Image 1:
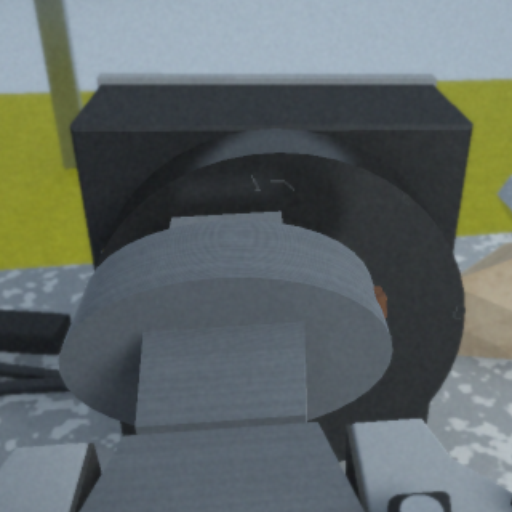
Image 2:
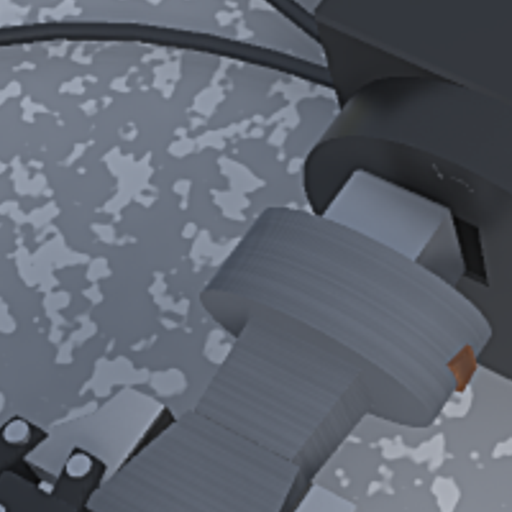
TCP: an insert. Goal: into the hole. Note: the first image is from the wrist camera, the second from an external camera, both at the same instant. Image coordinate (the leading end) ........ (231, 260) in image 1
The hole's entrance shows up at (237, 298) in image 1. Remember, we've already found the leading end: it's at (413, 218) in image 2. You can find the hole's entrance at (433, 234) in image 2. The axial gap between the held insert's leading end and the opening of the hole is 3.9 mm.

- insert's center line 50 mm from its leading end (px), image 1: (226, 418)
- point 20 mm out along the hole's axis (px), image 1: (236, 349)
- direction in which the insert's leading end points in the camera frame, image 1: [-0.07, -0.54, 0.84]
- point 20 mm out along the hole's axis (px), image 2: (381, 309)
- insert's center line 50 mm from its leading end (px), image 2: (272, 417)
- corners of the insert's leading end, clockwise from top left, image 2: (361, 169), (449, 208), (464, 264), (380, 226)
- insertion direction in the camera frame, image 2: [0.50, -0.77, 0.39]
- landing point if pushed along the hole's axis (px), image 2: (424, 203)
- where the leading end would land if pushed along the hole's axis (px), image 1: (231, 252)
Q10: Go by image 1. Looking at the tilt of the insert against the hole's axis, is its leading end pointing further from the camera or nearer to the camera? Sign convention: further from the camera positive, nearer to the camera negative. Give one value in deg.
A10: 0.0
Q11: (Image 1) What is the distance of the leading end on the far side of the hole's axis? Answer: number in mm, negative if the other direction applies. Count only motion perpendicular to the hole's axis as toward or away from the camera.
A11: -11
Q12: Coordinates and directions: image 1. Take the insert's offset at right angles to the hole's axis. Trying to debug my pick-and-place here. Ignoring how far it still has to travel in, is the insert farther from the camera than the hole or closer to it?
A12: Closer
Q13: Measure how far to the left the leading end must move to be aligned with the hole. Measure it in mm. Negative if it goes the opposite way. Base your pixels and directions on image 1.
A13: -1
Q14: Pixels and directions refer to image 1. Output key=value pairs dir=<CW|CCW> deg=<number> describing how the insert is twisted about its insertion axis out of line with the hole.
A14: dir=CCW deg=2.7
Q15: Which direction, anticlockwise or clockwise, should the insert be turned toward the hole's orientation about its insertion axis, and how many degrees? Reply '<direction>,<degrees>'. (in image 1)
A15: clockwise,2.7
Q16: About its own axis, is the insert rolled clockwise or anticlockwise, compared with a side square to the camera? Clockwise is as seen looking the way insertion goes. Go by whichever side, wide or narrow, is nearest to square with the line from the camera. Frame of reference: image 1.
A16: anticlockwise
